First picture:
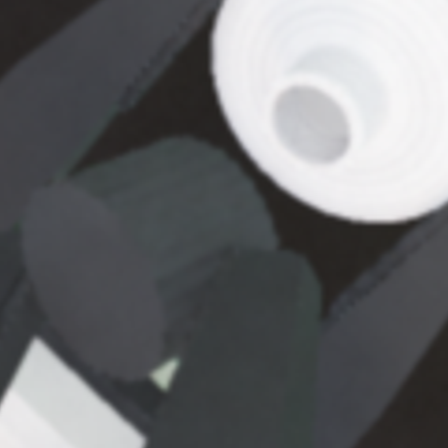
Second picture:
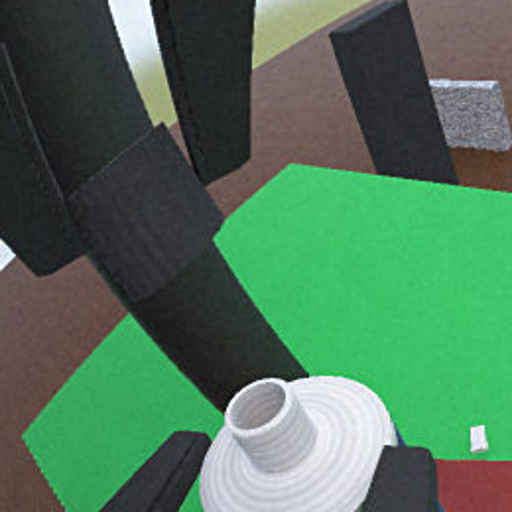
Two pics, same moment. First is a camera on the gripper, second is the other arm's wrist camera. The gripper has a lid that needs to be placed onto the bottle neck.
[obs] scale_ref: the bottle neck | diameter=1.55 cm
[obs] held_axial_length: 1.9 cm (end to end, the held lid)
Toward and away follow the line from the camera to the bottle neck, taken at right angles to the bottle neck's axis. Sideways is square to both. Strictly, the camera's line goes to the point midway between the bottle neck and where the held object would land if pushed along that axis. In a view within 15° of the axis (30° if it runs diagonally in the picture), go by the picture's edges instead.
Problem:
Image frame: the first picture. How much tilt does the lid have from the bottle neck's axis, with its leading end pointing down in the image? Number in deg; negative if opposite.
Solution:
14
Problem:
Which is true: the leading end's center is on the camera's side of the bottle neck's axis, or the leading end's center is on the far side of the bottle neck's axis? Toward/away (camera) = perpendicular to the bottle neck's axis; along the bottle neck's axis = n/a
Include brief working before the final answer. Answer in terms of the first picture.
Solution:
The first picture: leading end at (205, 227), bottle neck at (310, 125)
The second picture: leading end at (177, 256), bottle neck at (257, 405)
Let g be the gap along the axis, d the offset away from the first picture's camera, and s the offset downward in the first picture
s ≈ -0.7 mm
In the first picture it looks 17.6 mm out along the axis: 0.58 g + 0.82 d = 17.6
In the second picture it looks 27.5 mm out along the axis: 0.82 g - 0.37 d - 0.43 s = 27.5
Solving: g = 32.5 mm, d = -1.5 mm
So: Camera's side
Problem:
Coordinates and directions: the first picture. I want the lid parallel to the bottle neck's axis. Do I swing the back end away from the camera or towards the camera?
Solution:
Towards
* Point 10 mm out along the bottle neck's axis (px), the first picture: (281, 156)
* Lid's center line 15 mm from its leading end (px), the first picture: (115, 271)
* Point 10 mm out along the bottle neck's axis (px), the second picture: (232, 366)
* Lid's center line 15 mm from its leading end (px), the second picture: (125, 182)
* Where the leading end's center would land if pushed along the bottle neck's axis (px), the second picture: (257, 399)
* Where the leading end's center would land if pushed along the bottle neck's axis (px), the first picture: (312, 115)
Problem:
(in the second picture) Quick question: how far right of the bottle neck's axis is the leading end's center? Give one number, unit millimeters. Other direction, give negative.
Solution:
0.6
